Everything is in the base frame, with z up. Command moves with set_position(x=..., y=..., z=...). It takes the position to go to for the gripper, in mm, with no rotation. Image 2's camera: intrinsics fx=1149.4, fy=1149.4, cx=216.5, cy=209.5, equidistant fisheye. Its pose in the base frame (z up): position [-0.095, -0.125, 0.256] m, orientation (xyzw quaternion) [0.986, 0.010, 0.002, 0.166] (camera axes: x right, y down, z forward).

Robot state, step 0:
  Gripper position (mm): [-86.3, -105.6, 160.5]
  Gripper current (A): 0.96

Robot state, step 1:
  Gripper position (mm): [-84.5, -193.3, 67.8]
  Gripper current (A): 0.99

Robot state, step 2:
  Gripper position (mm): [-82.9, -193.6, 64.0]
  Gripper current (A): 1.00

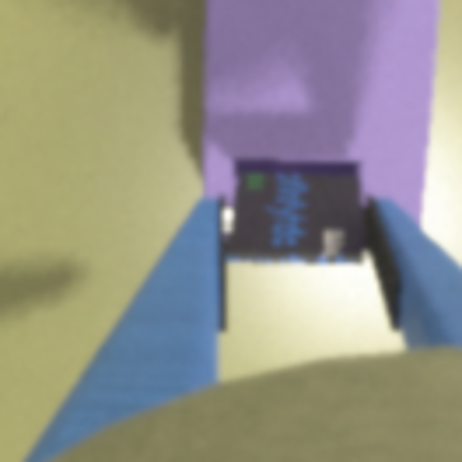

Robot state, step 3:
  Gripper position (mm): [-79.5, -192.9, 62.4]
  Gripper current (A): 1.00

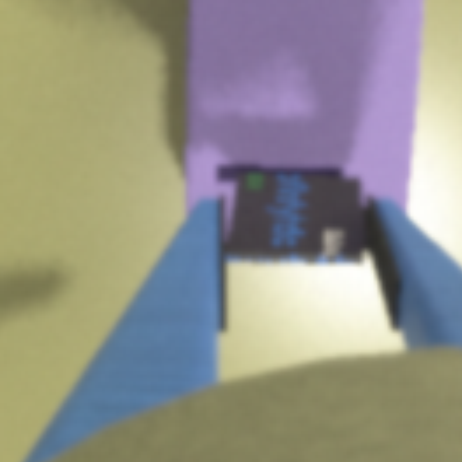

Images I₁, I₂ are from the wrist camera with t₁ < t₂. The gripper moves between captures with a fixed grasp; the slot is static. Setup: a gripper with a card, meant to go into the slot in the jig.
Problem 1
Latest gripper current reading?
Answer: 1.00 A

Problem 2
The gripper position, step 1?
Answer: [-84.5, -193.3, 67.8]

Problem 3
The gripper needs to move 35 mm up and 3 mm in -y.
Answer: set_position(x=-79.5, y=-195.9, z=97.4)
